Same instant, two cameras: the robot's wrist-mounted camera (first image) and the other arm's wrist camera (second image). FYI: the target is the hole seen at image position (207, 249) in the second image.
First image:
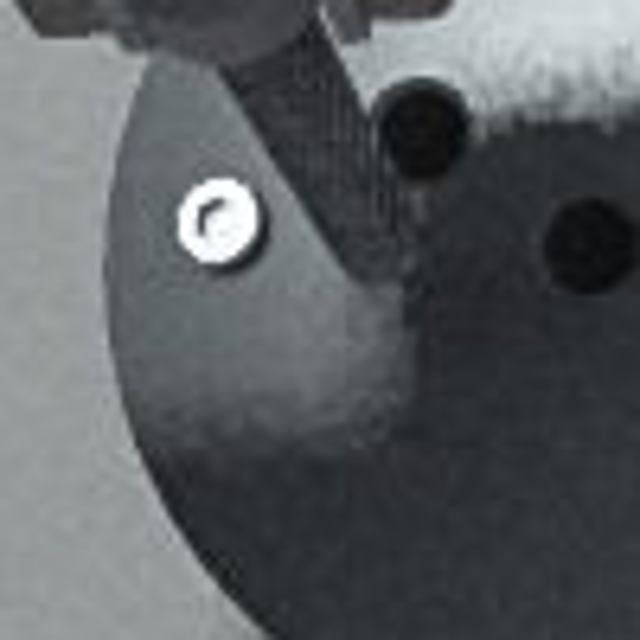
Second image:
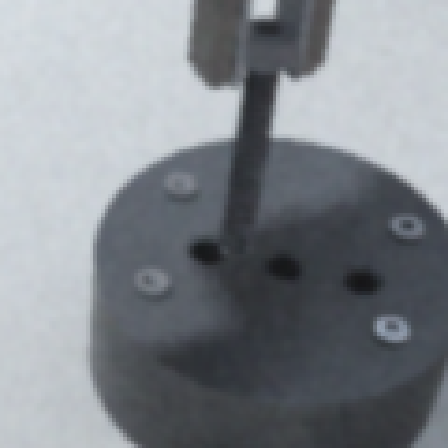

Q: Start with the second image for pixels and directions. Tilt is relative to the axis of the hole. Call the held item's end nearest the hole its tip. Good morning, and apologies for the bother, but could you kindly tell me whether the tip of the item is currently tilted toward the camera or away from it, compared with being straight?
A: Toward
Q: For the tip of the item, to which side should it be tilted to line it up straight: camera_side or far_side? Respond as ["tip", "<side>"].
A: ["tip", "far_side"]
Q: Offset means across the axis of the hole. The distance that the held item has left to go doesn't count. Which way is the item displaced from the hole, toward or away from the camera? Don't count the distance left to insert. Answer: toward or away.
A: toward
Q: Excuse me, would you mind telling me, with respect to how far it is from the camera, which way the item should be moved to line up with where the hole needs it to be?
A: Farther from the camera
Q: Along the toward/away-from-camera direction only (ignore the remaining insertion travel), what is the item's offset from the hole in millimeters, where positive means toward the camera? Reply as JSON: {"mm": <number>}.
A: {"mm": 7}
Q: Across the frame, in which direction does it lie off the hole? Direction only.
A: right
